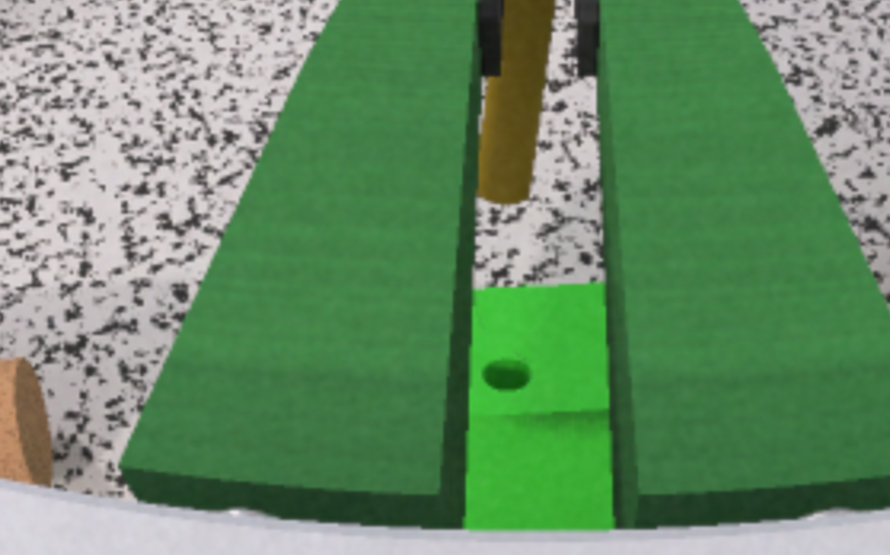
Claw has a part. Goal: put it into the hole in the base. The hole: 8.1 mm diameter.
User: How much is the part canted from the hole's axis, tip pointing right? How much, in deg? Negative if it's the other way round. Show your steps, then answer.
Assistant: Tip at (502, 189)
20 mm back along its center line: (518, 64)
If it were straight, that would be at (500, 66)
The difference has a component of 17.8 px right
At about 7.74 px/mm, that's 17.8 / 7.74 = 2.3 mm
Its back end leans asin(2.3 / 20) = 7° that way, so its tip points left
So: -7
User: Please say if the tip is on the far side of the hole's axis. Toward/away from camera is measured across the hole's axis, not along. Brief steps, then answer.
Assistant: Tip at (502, 189), hole at (507, 373)
Gap along the axis ≈ 50.1 mm
Pushed straight in, it lands at (507, 431)
Its miss has a component of 57.4 px towards the camera
Scale that way ≈ 4.2 px/mm
Offset = 57.4 / 4.2 = 13.7 mm
So: no
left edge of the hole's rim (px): (483, 374)
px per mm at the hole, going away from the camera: 4.0
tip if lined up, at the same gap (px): (503, 135)
